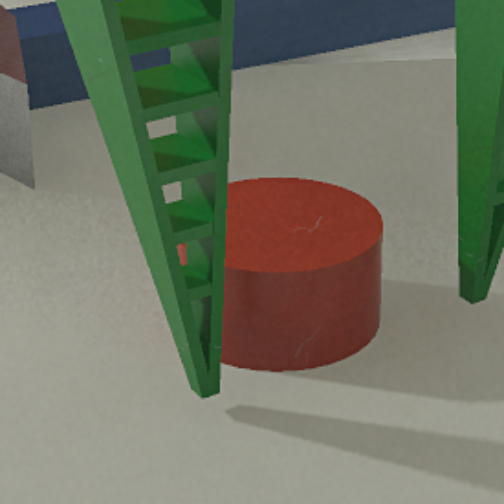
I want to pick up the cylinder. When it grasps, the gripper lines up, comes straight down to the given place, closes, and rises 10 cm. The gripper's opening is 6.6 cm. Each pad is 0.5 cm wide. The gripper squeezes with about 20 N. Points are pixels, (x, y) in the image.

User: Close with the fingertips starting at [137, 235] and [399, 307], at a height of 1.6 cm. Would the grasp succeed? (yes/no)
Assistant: yes
